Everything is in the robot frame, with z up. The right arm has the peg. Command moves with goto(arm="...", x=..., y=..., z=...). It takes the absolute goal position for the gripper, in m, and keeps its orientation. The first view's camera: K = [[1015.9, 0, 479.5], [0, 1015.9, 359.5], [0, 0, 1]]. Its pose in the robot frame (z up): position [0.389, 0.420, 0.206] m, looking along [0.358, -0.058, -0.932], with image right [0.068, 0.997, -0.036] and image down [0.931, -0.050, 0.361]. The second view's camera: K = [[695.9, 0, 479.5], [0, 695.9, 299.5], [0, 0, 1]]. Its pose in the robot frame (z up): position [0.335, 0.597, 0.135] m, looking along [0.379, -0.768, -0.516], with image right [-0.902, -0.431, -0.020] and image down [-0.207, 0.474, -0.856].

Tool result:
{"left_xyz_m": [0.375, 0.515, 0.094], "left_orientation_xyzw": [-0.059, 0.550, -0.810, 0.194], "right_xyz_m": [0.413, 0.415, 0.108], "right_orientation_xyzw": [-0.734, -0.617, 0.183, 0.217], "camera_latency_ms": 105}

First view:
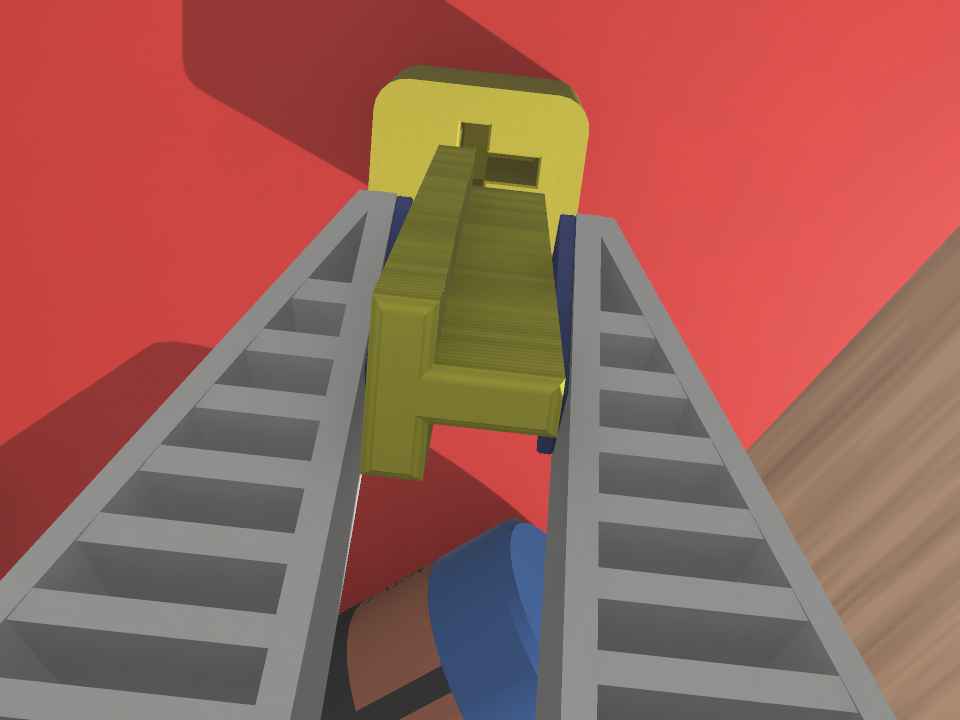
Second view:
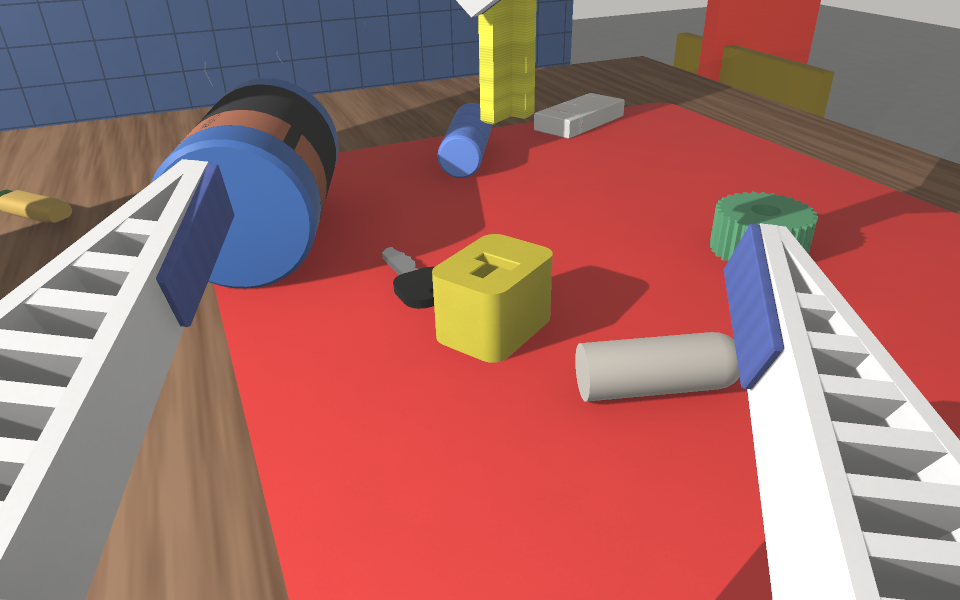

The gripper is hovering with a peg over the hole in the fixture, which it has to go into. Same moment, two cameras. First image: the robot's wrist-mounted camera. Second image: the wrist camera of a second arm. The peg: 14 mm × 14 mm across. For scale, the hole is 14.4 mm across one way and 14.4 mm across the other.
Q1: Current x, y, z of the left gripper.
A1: [0.375, 0.515, 0.094]

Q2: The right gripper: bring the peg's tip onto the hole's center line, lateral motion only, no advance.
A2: goto(arm="right", x=0.418, y=0.415, z=0.108)

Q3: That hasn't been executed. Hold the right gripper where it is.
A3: goto(arm="right", x=0.413, y=0.415, z=0.108)
